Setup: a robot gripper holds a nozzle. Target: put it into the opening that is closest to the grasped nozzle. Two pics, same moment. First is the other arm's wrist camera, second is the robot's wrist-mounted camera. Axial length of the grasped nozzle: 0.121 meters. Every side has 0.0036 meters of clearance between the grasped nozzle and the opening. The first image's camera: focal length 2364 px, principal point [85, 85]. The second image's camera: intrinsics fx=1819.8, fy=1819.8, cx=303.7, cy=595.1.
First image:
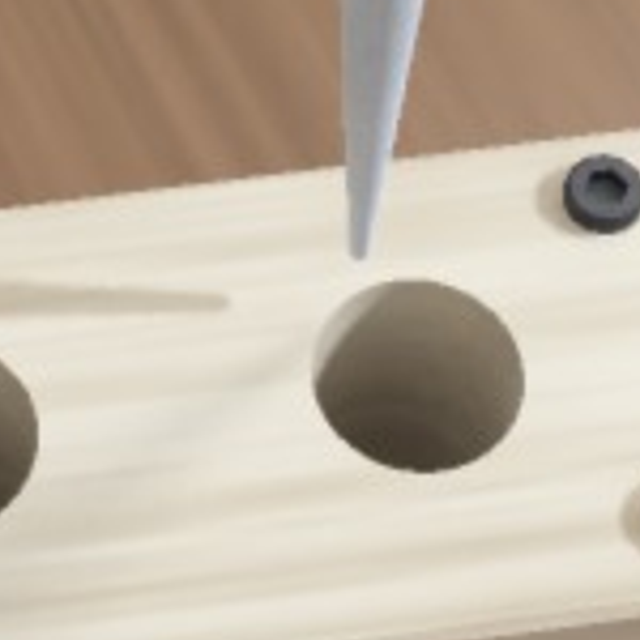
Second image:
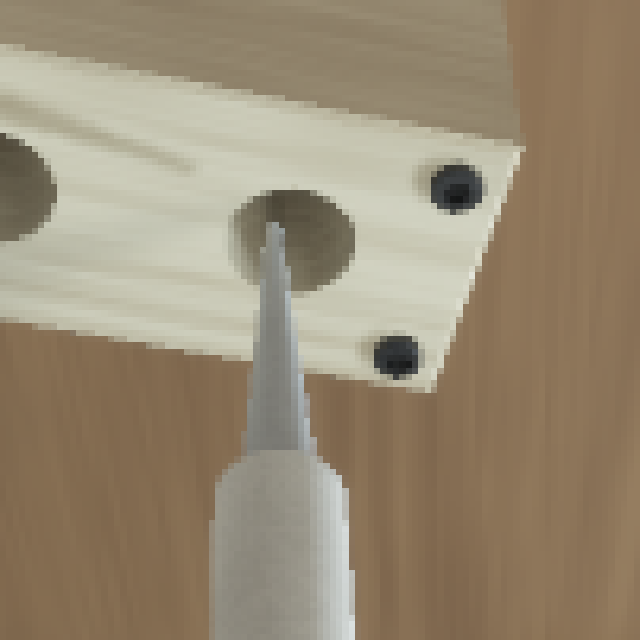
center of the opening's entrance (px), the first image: [417, 373]
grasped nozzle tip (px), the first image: [359, 251]
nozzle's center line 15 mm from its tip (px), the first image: [371, 108]
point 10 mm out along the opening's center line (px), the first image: [432, 303]
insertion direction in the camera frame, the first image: [0.03, 0.53, 0.85]
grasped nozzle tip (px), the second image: [273, 227]
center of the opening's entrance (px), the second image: [290, 242]
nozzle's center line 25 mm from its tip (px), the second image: [276, 372]
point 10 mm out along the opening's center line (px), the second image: [290, 303]
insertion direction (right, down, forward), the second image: [0.00, -0.75, 0.66]
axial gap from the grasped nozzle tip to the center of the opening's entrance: 6.3 mm
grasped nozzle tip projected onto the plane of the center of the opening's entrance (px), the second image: [273, 190]
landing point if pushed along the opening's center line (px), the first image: [352, 296]

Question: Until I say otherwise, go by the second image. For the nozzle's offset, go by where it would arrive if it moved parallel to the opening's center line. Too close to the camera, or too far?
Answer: Too close.

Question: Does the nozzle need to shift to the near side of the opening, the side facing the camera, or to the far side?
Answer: far

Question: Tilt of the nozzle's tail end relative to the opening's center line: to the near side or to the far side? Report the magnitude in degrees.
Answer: 5.9° to the near side

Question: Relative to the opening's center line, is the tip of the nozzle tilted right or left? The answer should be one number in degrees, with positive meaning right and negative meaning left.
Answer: -1.1

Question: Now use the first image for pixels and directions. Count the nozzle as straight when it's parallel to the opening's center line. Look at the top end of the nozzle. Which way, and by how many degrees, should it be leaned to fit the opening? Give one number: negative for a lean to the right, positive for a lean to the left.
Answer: -2.3°

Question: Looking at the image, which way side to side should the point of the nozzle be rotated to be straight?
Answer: Left

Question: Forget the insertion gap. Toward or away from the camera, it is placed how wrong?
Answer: Too far away from the camera

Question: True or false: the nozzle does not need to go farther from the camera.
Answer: True
